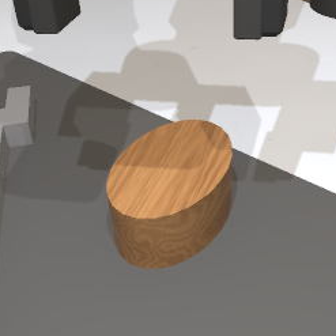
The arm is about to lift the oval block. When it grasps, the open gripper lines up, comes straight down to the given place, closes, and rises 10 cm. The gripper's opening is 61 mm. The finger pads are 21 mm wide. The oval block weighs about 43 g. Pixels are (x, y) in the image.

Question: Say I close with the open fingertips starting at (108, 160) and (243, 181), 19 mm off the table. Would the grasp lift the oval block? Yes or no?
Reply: Yes
